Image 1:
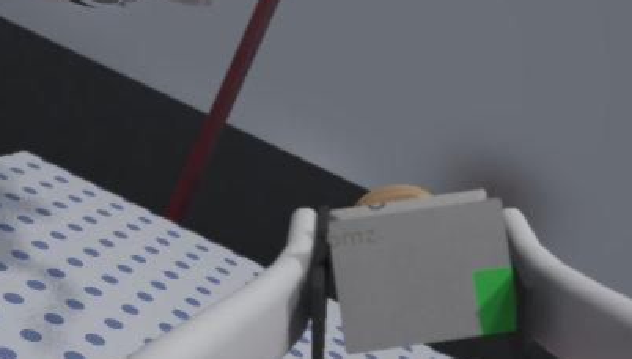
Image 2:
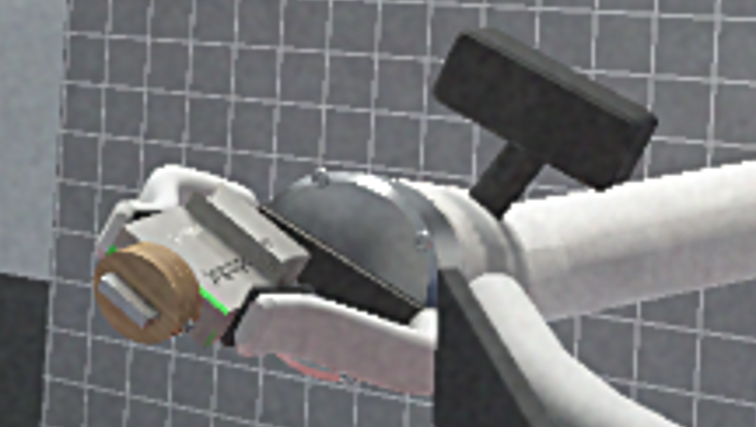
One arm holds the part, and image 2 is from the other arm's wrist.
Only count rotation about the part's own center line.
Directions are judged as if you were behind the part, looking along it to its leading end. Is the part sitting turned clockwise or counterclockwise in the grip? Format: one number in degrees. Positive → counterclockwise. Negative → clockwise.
+7.9
